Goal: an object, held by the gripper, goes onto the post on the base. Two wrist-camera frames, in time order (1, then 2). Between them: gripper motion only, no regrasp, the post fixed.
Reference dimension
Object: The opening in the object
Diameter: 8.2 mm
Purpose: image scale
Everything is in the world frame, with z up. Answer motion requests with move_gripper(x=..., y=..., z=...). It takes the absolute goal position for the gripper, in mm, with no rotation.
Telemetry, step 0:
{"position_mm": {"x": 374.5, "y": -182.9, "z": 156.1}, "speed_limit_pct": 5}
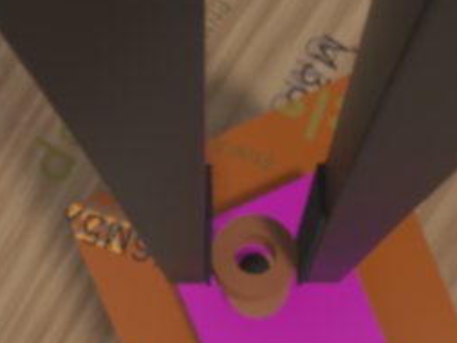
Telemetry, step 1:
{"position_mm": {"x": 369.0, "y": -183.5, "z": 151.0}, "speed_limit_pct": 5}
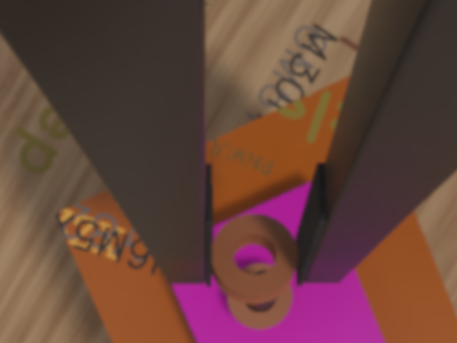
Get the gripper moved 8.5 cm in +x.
move_gripper(x=454.0, y=-183.5, z=151.0)
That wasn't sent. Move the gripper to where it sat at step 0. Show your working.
Now at {"x": 369.0, "y": -183.5, "z": 151.0}
Move by {"x": 5.5, "y": 0.6, "z": 5.1}
x: 369.0 + 5.5 = 374.5
y: -183.5 + 0.6 = -182.9
z: 151.0 + 5.1 = 156.1
Answer: move_gripper(x=374.5, y=-182.9, z=156.1)
